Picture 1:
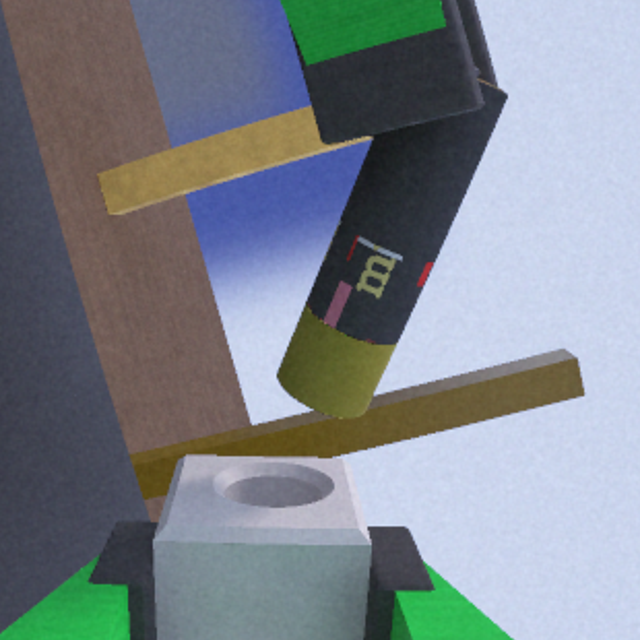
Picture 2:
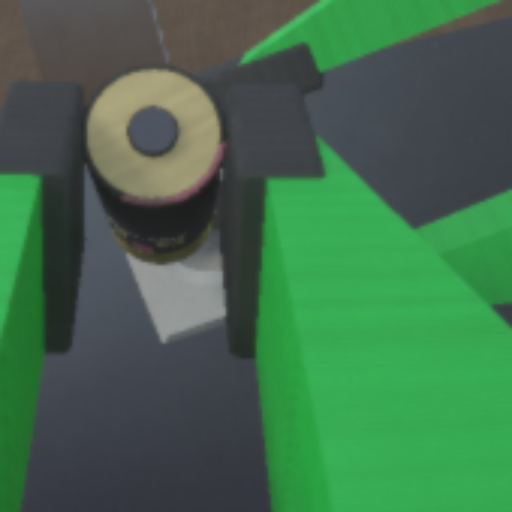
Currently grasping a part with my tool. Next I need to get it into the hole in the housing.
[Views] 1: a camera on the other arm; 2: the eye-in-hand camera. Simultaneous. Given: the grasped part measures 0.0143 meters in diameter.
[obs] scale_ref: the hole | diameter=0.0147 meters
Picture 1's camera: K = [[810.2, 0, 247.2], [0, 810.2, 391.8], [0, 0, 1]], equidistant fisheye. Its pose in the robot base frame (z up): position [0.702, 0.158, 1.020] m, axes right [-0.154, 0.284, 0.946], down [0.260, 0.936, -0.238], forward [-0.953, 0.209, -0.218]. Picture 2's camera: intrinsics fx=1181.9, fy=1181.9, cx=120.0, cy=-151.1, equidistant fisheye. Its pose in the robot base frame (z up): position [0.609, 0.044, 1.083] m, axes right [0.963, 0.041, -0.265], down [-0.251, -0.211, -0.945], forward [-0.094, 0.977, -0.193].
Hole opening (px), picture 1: (273, 483)
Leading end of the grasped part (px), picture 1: (321, 392)
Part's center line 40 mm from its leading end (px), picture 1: (430, 139)
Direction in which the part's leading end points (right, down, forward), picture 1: [-0.33, 0.83, 0.44]
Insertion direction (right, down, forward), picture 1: [-0.01, 0.96, 0.26]
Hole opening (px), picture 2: (206, 227)
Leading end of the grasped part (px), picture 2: (161, 214)
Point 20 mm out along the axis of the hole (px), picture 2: (198, 262)
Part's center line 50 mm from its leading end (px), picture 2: (153, 133)
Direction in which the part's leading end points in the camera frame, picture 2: [0.05, 0.45, 0.89]
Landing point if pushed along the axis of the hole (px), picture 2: (168, 194)
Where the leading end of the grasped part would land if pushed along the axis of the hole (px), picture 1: (317, 475)
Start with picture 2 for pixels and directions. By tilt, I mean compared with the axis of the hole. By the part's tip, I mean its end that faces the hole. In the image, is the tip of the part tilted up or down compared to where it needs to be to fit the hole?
down
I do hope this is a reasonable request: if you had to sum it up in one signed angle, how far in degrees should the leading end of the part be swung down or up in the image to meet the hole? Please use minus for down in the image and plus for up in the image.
+22.0°
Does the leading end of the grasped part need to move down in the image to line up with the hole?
Yes
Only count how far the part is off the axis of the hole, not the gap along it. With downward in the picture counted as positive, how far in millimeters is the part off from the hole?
-5.0 mm
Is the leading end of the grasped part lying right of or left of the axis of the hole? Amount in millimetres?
Left, 5.6 mm
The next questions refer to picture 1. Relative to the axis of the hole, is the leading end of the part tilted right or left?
Left
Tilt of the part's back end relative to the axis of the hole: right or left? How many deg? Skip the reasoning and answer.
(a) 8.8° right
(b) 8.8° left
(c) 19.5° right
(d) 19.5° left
c
